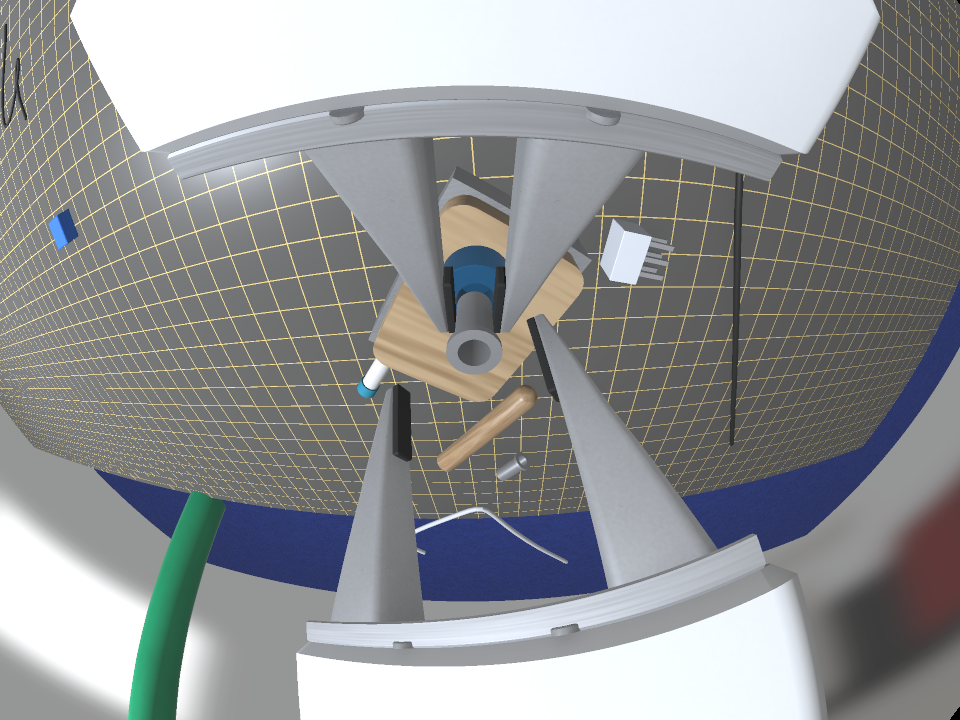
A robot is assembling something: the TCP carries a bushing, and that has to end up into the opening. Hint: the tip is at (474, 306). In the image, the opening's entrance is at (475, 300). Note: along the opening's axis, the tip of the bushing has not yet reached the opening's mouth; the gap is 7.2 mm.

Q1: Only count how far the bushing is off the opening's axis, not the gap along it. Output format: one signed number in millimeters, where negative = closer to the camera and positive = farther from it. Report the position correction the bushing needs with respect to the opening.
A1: 2.0
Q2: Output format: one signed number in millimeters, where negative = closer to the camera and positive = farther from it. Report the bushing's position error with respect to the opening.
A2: -2.0
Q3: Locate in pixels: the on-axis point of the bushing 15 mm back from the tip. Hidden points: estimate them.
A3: (474, 333)
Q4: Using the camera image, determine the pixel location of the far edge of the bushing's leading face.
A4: (474, 321)
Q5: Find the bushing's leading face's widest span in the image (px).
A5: 35 px
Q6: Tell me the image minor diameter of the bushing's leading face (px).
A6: 30 px
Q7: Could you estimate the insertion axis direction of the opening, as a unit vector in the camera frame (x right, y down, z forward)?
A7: [0.01, -0.63, 0.78]
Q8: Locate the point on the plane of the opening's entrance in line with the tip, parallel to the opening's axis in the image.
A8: (474, 295)
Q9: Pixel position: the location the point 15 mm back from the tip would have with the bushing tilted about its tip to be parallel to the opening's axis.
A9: (473, 334)
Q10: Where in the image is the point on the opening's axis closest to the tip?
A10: (475, 312)
